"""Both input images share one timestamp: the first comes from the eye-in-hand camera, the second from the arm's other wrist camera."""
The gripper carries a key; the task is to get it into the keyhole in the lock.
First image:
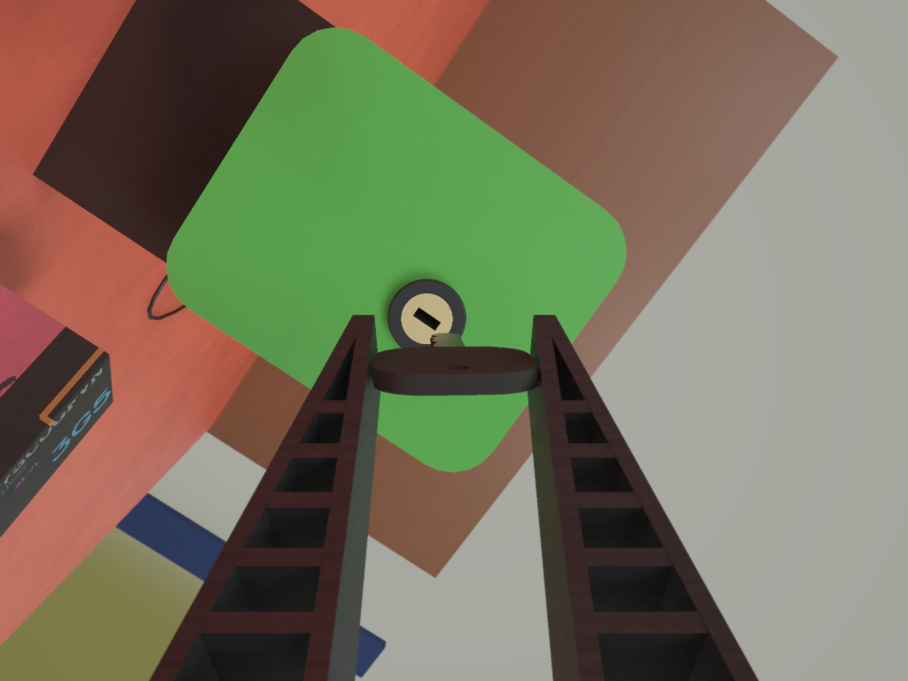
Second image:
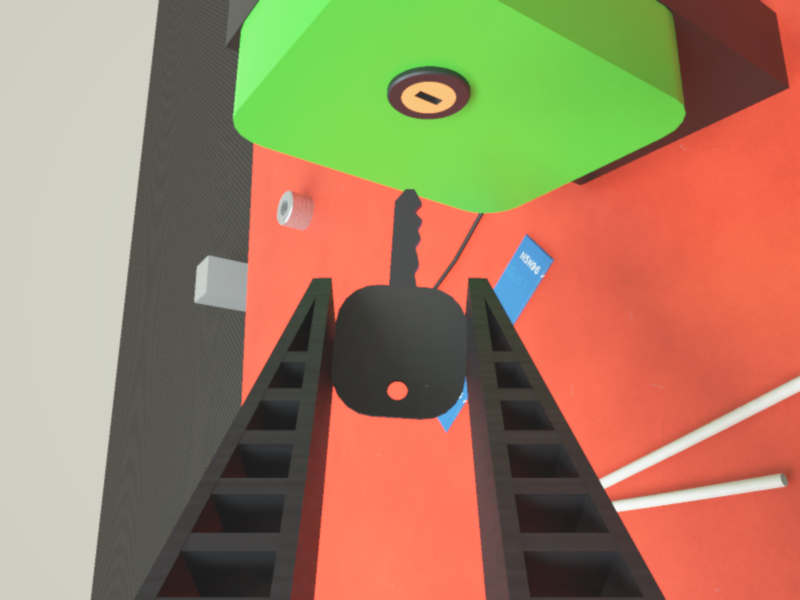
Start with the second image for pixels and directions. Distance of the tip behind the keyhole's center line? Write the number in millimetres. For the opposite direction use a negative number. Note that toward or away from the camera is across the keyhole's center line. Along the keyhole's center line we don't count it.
-0.7
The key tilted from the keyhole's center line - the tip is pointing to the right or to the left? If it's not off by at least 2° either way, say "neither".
right
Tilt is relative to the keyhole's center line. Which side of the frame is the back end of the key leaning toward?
Left
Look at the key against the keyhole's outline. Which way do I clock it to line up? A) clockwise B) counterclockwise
A
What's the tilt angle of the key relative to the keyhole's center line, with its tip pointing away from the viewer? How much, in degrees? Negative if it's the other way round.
-1.4
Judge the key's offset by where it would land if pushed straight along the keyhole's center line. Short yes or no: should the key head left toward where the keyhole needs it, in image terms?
No
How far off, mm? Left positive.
4.0 mm
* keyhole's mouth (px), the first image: x=426, y=319
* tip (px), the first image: x=443, y=338
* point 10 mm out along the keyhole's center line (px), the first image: x=425, y=325
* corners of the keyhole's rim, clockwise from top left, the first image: x=418, y=306, x=441, y=322, x=435, y=330, x=412, y=315
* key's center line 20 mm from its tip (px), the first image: x=448, y=353
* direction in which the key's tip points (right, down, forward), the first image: [-0.06, -0.15, 0.99]
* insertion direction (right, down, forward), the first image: [-0.01, -0.17, 0.98]
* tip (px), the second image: x=410, y=191
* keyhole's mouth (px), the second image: x=428, y=97
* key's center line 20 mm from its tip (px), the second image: x=404, y=280
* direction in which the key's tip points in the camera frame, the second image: [0.06, -0.96, 0.26]
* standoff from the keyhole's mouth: 23.4 mm
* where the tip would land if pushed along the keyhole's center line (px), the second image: x=410, y=96
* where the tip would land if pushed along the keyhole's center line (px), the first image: x=443, y=321
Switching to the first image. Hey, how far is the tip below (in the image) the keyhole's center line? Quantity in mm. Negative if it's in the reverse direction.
0.6
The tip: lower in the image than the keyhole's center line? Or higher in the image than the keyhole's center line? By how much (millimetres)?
lower, 0.6 mm
